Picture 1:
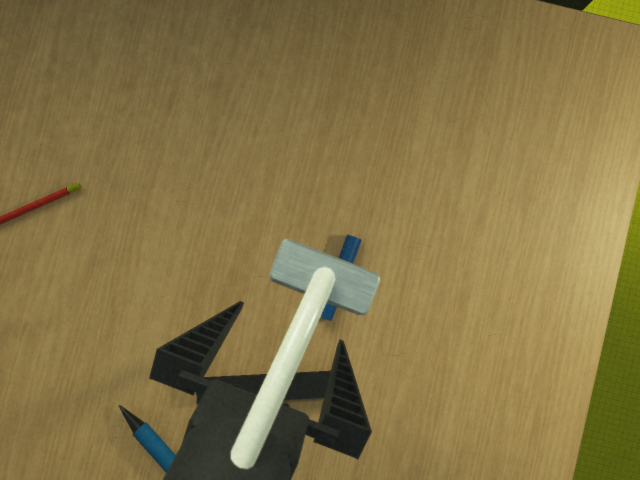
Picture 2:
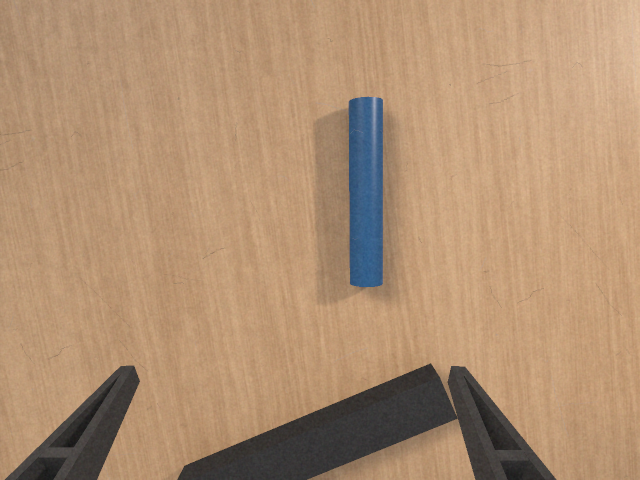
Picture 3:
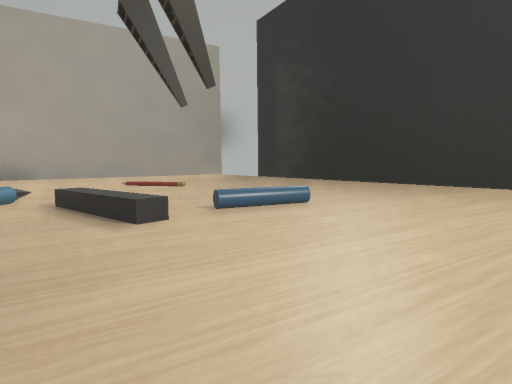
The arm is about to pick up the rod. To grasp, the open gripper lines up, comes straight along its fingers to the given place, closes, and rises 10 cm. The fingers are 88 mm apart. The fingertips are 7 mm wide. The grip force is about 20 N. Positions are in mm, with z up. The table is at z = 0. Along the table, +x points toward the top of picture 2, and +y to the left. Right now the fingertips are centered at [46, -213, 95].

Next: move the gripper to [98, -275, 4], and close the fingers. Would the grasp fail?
No

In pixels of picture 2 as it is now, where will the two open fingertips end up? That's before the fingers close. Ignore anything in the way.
[343, 194] and [521, 193]

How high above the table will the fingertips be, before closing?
4 mm
